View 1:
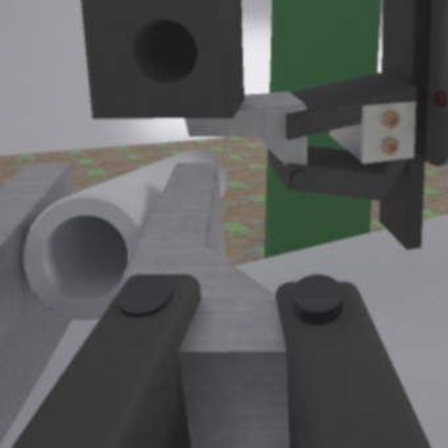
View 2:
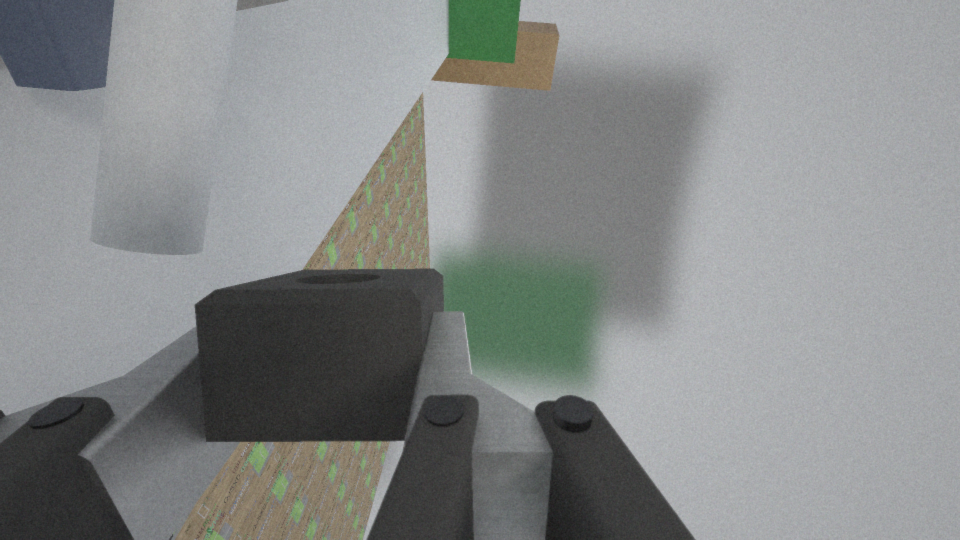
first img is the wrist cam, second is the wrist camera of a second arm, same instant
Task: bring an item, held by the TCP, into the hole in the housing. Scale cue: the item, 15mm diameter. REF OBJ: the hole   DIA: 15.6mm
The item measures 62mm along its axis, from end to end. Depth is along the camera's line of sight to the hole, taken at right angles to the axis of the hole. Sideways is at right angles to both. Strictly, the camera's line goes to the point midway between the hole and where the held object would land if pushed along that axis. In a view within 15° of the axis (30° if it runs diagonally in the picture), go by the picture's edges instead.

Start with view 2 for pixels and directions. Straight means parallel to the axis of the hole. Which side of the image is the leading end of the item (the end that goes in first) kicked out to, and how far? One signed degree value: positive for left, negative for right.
11°
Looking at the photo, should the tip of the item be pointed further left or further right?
It should be pointed further right.
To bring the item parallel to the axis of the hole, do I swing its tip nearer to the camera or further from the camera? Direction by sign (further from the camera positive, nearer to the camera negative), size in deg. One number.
-8
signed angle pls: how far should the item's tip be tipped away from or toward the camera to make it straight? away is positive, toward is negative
-8°
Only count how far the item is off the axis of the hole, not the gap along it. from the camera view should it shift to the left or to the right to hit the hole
to the right
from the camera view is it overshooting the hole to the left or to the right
to the left
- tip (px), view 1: x=195, y=181
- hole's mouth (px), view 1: x=165, y=52
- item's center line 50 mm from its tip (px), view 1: x=122, y=231
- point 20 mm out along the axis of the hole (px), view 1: x=137, y=64
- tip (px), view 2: x=150, y=244
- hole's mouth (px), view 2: x=339, y=278
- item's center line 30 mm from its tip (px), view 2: x=172, y=67
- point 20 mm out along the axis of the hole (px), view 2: x=334, y=173
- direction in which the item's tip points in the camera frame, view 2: [-0.22, 0.97, 0.12]
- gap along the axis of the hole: 7.1 mm
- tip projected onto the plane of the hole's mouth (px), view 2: x=154, y=284
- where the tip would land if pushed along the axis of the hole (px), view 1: x=201, y=170
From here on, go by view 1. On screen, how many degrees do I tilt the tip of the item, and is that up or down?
13°, up
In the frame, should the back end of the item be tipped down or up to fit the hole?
down
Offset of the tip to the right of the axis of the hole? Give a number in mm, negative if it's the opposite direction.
7.4
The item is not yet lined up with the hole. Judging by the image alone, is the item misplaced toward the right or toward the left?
Toward the right
